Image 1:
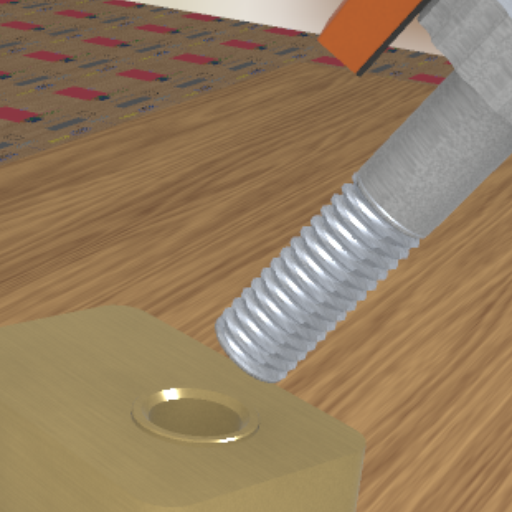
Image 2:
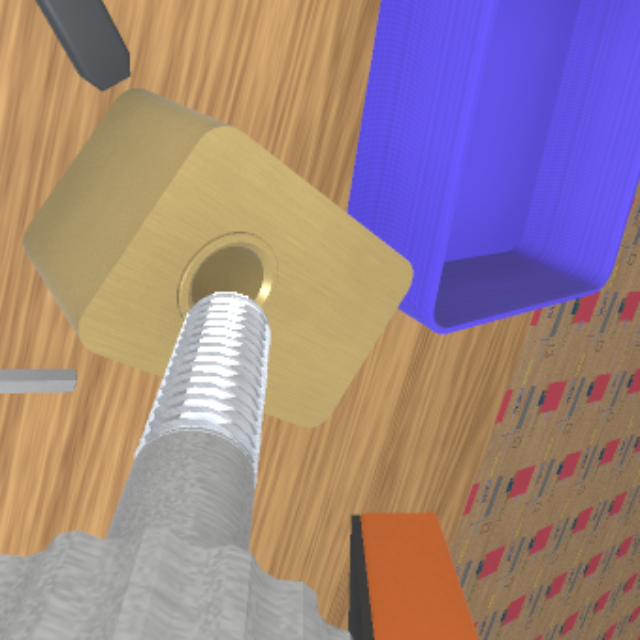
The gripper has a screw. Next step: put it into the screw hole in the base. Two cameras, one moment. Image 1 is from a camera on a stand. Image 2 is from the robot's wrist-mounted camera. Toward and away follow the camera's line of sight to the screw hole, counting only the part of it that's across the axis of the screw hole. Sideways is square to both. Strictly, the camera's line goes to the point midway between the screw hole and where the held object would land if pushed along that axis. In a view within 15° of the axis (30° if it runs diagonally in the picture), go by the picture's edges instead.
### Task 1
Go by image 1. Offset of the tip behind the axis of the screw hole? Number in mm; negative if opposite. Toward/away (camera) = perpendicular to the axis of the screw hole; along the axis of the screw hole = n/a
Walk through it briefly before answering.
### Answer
Image 1: tip at (247, 350), screw hole at (195, 411)
Image 2: tip at (227, 328), screw hole at (232, 286)
Let g be the gap along the axis, d the offset away from image 1's camera, and s the offset to the right in image 1
s ≈ 10.0 mm
In image 1 it looks 14.3 mm out along the axis: 0.9 g + 0.43 d - 0.01 s = 14.3
In image 2 it looks 7.8 mm across the axis (down is positive): 0.55 d + 0.84 s = 7.8
Solving: g = 16.5 mm, d = -1.1 mm
So: -1.1
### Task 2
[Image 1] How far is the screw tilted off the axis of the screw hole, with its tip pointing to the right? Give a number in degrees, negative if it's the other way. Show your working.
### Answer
Tip at (247, 350)
50 mm back along its center line: (405, 190)
If it were straight, that would be at (273, 126)
The difference has a component of 138.1 px to the right
At about 4.96 px/mm, that's 138.1 / 4.96 = 27.8 mm
Its back end leans asin(27.8 / 50) = 34° that way, so its tip points to the left
So: -34
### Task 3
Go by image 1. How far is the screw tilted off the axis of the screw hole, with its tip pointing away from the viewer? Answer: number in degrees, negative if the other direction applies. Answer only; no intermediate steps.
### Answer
+8
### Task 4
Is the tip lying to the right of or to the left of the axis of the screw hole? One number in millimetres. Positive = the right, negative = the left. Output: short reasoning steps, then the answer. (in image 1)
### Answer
Tip at (247, 350), screw hole at (195, 411)
Gap along the axis ≈ 16.4 mm
Pushed straight in, it lands at (240, 418)
Its miss has a component of 44.7 px to the right
Scale that way ≈ 4.48 px/mm
Offset = 44.7 / 4.48 = 10.0 mm
So: +10.0
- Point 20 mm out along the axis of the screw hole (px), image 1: (203, 329)
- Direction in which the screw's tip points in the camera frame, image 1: [-0.60, 0.65, 0.47]
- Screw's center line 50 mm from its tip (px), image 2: (189, 498)
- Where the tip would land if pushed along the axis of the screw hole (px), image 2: (196, 298)
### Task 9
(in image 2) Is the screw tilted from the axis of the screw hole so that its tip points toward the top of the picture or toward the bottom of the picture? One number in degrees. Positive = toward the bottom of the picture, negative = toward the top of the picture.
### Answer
-25
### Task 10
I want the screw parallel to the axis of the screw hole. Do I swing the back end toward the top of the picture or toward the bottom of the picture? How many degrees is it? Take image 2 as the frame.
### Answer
Up, 25°
